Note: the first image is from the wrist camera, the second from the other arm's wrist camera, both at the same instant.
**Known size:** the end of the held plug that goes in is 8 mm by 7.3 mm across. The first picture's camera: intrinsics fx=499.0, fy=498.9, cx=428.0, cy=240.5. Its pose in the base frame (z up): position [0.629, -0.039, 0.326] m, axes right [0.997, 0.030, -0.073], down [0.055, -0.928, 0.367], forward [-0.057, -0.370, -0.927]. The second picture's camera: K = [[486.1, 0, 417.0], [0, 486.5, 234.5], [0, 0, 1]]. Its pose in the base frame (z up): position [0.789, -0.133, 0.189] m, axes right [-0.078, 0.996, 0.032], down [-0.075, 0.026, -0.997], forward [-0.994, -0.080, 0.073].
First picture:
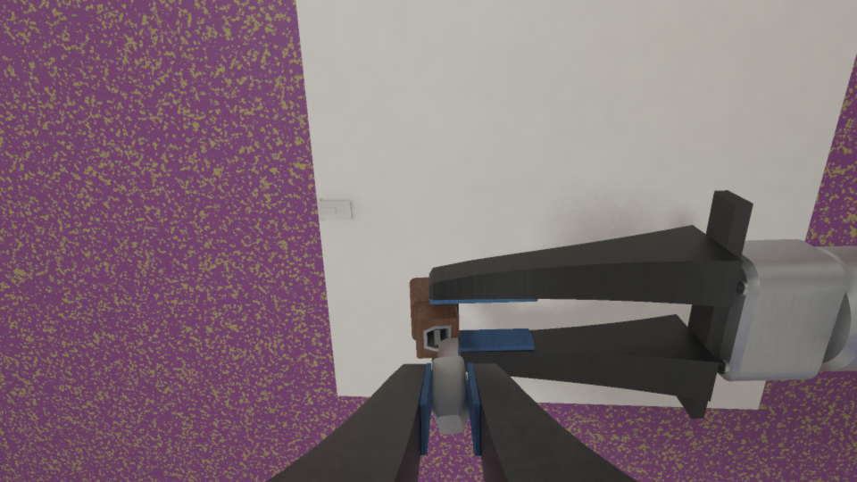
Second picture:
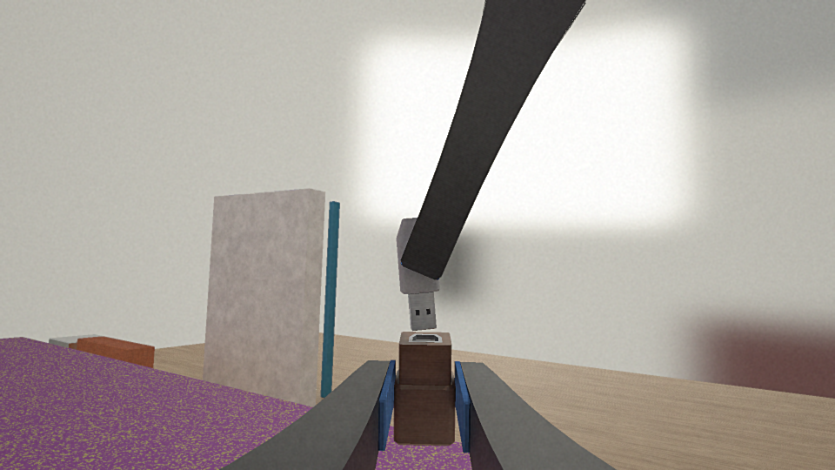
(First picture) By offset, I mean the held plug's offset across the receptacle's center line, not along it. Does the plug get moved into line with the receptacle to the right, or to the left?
left

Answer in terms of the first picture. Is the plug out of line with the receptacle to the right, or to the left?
right

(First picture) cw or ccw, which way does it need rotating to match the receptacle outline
cw

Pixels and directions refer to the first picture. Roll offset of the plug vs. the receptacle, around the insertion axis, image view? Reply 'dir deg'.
ccw 9

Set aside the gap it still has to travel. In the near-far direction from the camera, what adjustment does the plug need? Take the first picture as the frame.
Move it nearer the camera.

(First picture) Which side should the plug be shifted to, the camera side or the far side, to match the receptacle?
The camera side, 1.3 mm.

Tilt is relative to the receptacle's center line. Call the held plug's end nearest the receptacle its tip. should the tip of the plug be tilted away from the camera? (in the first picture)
yes

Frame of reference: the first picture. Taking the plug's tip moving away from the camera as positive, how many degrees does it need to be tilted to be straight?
5°

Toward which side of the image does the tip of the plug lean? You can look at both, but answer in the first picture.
Right
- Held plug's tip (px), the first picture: (449, 346)
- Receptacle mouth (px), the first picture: (437, 338)
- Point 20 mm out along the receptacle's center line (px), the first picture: (441, 371)
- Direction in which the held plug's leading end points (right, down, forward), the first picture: [0.03, -0.47, 0.88]
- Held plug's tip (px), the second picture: (422, 328)
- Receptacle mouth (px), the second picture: (425, 338)
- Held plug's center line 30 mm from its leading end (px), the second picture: (415, 237)
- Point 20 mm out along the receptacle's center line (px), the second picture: (426, 279)
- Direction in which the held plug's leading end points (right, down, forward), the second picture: [0.08, 1.00, -0.03]
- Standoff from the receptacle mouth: 4.3 mm
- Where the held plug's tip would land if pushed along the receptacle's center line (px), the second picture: (422, 341)
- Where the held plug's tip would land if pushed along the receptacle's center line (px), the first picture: (448, 340)

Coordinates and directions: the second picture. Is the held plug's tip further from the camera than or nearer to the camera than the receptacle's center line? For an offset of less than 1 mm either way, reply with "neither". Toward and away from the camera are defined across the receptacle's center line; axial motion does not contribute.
Nearer
